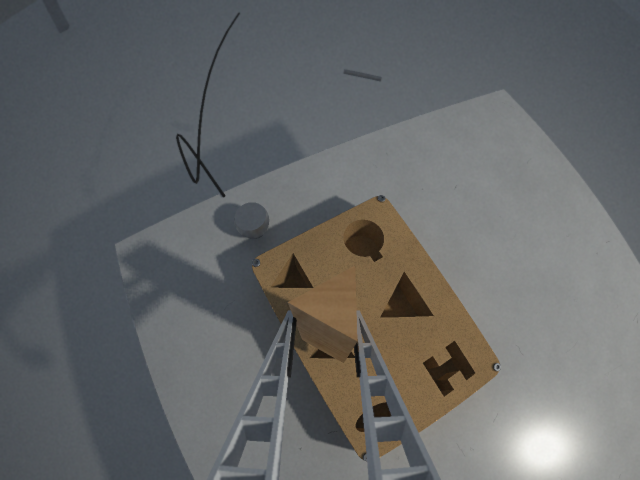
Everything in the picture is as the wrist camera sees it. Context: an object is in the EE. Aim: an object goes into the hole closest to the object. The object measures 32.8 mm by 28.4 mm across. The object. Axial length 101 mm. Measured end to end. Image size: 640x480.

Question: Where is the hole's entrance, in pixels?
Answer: [332, 345]

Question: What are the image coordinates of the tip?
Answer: [329, 339]

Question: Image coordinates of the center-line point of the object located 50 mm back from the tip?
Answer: [331, 326]

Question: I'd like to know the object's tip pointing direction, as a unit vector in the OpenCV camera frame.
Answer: [0.00, 0.42, 0.91]

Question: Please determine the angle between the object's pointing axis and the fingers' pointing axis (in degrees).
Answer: 49°

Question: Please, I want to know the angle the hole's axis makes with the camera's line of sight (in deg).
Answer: 8°

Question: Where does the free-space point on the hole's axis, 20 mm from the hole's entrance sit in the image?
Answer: [333, 341]

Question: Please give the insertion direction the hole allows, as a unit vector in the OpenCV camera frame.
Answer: [0.00, 0.42, 0.91]

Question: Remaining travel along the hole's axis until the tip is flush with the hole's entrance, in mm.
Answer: Can't tell exactly from nearly end-on: probably 17 to 45 mm. A look from the side would settle it.

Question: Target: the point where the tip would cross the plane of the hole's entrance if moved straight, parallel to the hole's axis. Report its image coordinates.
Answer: [329, 344]

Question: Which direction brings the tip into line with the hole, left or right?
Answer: right

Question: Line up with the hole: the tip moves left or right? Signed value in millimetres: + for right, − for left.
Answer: 3

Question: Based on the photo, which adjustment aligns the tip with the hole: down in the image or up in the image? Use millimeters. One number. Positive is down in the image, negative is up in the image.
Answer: 1

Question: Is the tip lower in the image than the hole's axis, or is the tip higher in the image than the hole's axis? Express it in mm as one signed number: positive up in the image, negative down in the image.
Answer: 1

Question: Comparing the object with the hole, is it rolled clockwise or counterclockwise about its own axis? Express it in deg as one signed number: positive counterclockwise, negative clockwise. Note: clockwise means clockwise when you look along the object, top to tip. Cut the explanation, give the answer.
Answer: -30

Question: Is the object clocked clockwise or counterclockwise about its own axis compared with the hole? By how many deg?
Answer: clockwise, 30°

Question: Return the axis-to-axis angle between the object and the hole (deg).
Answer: 0°
